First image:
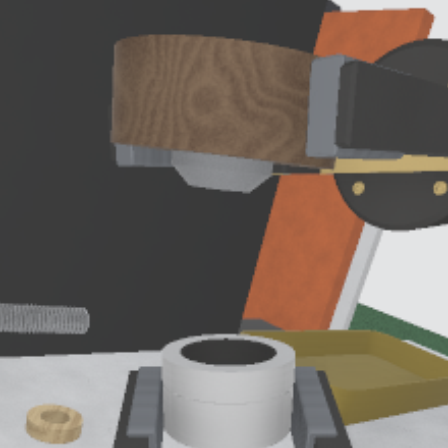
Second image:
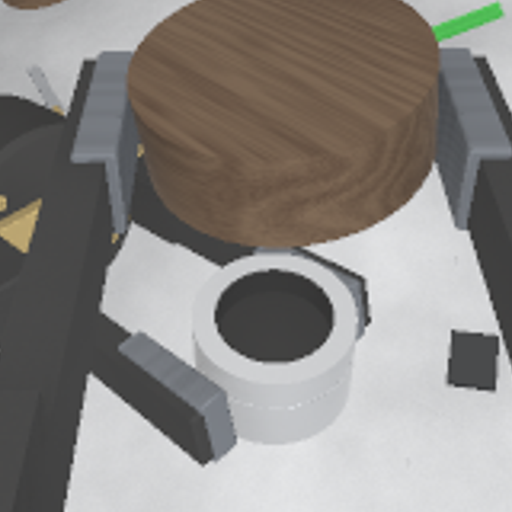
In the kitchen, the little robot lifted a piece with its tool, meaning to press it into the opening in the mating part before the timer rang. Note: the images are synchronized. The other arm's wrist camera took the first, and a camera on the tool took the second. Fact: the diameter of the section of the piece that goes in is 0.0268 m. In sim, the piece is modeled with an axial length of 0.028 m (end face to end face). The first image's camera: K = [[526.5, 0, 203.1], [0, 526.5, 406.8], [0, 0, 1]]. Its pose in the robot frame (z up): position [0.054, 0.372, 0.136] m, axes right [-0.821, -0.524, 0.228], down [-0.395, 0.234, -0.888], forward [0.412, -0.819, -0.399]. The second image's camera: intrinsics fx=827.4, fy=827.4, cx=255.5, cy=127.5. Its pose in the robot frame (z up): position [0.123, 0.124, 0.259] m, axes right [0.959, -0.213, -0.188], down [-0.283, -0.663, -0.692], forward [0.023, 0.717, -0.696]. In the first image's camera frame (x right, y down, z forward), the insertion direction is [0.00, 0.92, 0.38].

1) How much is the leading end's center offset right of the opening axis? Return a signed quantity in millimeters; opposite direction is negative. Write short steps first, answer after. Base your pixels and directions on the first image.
Leading end at [219, 188], opening at [228, 351]
Gap along the axis ≈ 44.8 mm
Pushed straight in, it lands at [217, 349]
Its miss has a component of 10.5 px left
Scale that way ≈ 3.34 px/mm
Offset = 10.5 / 3.34 = 3.1 mm
Final answer: -3.1
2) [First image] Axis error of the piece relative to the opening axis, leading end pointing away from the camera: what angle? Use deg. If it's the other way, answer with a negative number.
+2
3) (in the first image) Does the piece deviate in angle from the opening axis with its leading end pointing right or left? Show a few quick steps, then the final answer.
Leading end at [219, 188]
20 mm back along its center line: [229, 103]
If it were straight, that would be at [220, 103]
The difference has a component of 8.7 px right
At about 3.94 px/mm, that's 8.7 / 3.94 = 2.2 mm
Its back end leans asin(2.2 / 20) = 6° that way, so its leading end points left
Final answer: Left
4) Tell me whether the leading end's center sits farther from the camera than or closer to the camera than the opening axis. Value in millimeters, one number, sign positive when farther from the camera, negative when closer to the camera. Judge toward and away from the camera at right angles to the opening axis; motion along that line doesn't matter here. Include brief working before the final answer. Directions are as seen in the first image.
The first image: leading end at [219, 188], opening at [228, 351]
The second image: leading end at [293, 167], opening at [274, 313]
Let g be the gap along the axis, d the offset away from the first image's camera, and s the offset to the right in the first image
s ≈ -3.1 mm
In the first image it looks 43.5 mm out along the axis: 0.96 g + 0.28 d = 43.5
In the second image it looks 29.6 mm out along the axis: 0.64 g - 0.55 d - 0.53 s = 29.6
Solving: g = 44.9 mm, d = 1.4 mm
Final answer: +1.4
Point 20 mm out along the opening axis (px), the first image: [229, 283]
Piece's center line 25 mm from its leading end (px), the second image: [282, 70]
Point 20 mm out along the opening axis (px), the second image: [275, 255]
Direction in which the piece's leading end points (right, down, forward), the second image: [0.11, 0.76, 0.63]
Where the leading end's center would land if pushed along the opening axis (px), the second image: [288, 311]
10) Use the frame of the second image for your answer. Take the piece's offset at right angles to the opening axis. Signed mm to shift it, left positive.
3.4 mm
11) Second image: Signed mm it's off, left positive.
-3.4 mm
